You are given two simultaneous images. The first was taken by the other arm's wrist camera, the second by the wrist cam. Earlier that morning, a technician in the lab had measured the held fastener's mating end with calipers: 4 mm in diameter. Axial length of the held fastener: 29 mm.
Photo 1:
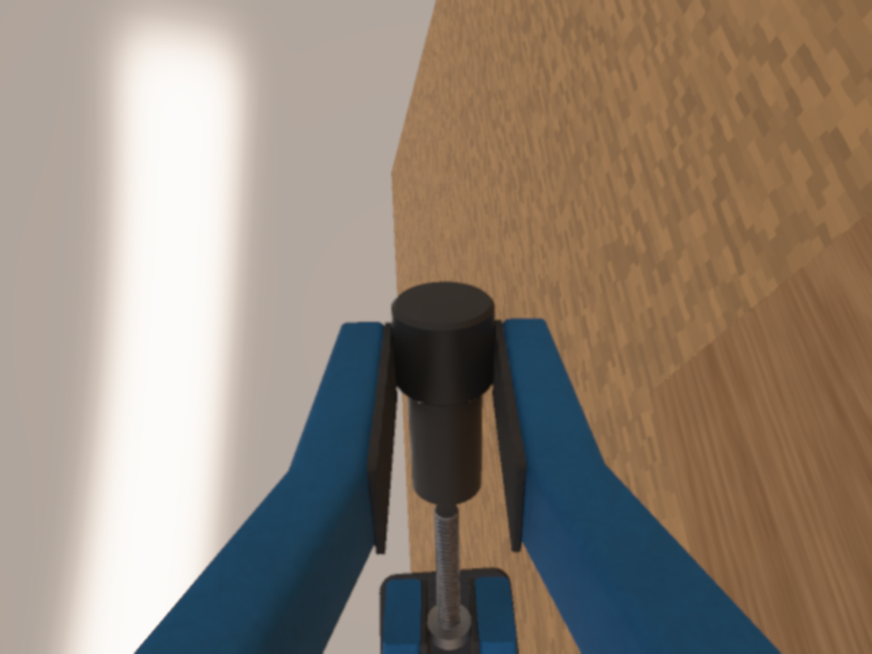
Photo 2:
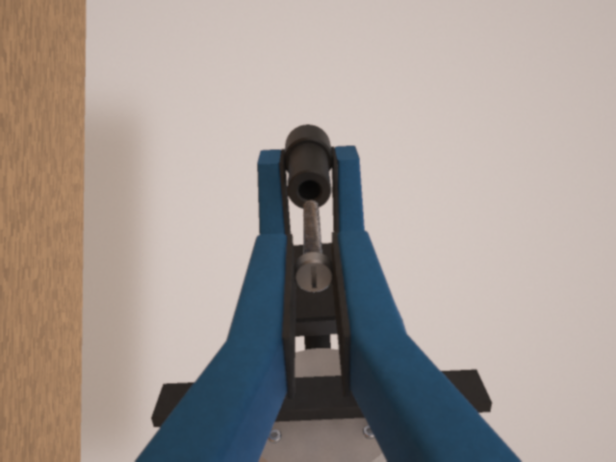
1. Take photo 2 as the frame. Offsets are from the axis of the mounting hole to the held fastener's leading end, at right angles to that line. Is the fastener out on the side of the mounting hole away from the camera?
Yes
